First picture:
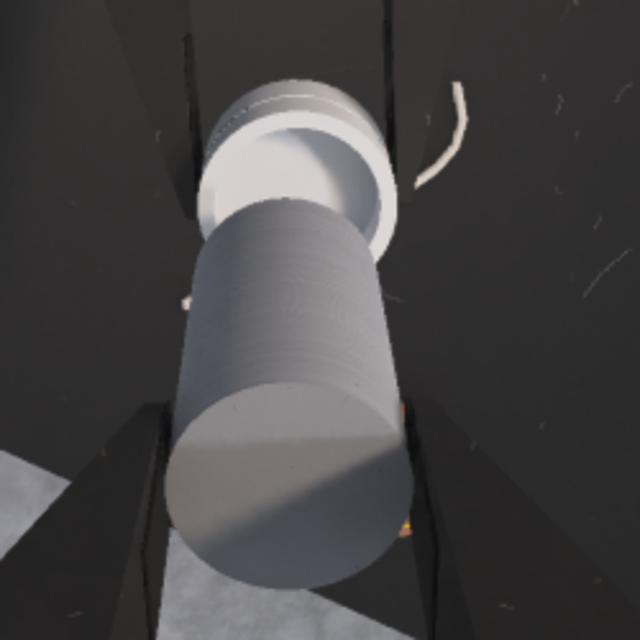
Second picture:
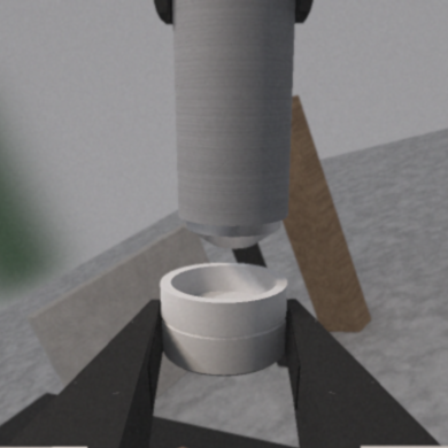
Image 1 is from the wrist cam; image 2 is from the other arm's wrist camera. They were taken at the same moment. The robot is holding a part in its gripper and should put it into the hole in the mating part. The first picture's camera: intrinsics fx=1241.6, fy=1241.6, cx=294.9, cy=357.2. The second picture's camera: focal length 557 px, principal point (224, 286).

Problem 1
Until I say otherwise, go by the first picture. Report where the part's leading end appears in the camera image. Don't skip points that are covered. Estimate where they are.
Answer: (285, 264)
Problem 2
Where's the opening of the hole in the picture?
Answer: (297, 208)
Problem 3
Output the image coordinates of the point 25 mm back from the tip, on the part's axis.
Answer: (286, 319)
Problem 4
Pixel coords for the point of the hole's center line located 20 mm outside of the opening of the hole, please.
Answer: (299, 246)
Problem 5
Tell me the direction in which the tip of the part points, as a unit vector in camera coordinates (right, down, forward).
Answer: [-0.01, -0.47, 0.88]
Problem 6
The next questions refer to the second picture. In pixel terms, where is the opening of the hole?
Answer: (223, 280)
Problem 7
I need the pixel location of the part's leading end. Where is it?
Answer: (233, 242)
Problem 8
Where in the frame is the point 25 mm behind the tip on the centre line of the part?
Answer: (233, 165)
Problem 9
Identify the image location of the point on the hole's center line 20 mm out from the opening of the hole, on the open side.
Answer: (223, 219)
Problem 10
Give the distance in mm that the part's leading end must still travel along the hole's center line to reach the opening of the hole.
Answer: 10.5 mm
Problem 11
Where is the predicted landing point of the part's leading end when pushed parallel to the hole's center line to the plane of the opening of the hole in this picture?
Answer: (233, 273)
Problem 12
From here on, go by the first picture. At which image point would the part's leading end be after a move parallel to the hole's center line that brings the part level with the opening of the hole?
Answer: (285, 243)
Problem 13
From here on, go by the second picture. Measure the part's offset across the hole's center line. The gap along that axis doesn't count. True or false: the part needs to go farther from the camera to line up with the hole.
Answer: False
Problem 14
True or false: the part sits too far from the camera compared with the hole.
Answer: True
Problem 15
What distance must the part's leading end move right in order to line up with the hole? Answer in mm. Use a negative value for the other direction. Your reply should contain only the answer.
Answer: -3.0
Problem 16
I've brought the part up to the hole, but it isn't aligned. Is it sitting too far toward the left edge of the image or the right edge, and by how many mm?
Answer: The right edge, 3.0 mm
